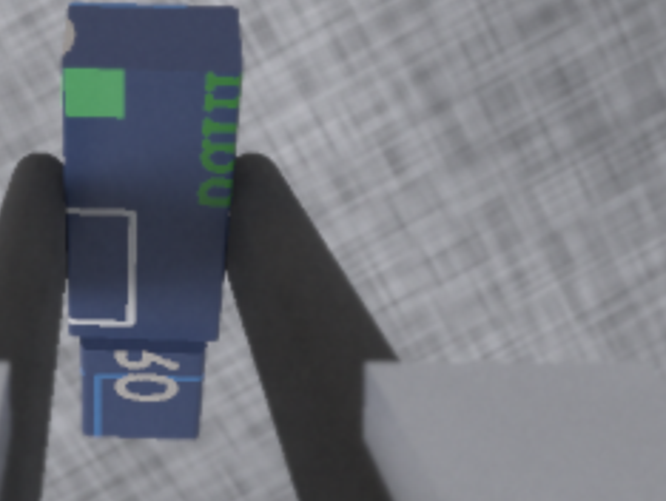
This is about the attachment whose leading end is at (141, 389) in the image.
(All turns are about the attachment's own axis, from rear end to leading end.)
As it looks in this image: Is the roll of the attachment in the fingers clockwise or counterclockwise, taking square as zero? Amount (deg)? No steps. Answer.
2 degrees clockwise
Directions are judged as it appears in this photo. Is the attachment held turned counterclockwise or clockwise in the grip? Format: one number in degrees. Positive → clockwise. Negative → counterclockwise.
2
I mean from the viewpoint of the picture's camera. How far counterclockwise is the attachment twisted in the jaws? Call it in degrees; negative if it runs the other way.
-2
